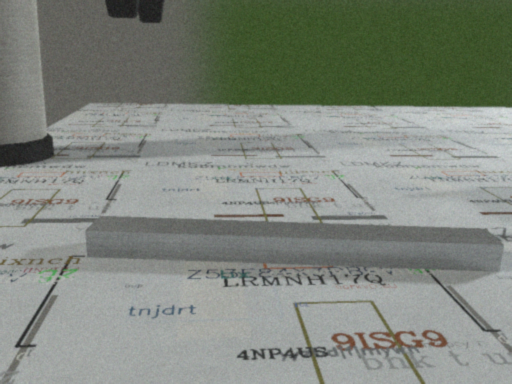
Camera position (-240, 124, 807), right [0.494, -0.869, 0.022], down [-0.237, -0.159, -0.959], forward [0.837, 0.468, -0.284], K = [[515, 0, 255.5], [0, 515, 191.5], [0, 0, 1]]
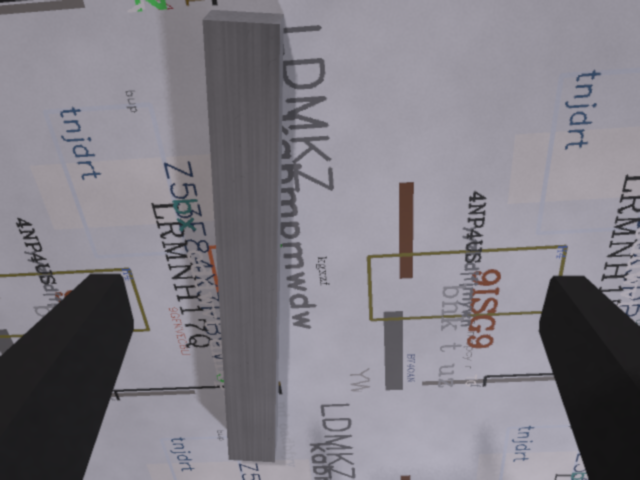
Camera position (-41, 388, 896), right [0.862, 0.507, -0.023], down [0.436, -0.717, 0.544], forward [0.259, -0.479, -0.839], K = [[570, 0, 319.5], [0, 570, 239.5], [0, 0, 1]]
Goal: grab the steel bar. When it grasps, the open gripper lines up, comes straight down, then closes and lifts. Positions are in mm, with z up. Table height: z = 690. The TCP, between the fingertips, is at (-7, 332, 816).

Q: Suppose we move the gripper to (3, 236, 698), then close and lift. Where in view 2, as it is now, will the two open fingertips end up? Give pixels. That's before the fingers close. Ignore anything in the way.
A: (156, 285) and (326, 286)

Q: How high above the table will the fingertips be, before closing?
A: 8 mm

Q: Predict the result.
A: It's held firmly, and lifts cleanly.

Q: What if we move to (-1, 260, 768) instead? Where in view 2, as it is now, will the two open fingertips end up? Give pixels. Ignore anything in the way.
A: (113, 362) and (350, 364)

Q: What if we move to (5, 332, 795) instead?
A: (209, 262) and (557, 263)
